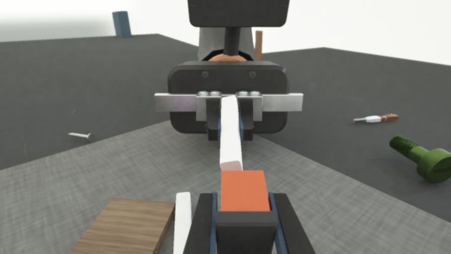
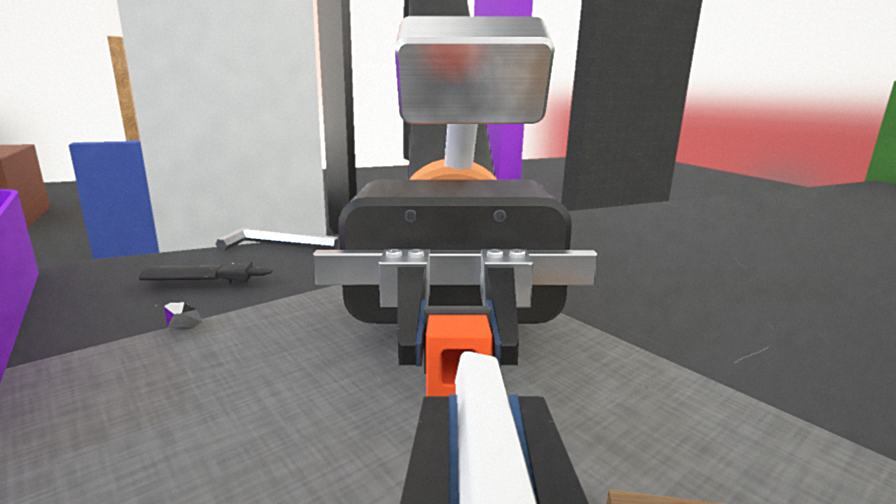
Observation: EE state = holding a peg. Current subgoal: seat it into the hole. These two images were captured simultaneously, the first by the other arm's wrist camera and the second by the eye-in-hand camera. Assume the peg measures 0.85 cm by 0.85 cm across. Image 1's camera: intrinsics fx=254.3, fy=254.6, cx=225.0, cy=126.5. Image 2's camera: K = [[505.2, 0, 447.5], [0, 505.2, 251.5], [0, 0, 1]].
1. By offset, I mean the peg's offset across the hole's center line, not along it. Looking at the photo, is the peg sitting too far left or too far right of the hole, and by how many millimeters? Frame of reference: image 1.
Too far left, 3.8 mm
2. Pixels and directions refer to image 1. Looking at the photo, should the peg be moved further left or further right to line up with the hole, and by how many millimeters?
Further right, 3.8 mm
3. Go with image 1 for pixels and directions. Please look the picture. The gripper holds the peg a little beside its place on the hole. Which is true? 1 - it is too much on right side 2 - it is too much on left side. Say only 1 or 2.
2
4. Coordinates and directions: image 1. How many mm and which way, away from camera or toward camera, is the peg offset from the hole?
1.8 mm toward the camera.
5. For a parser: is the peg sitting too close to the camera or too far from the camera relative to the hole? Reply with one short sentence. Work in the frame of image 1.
It is too close to the camera.
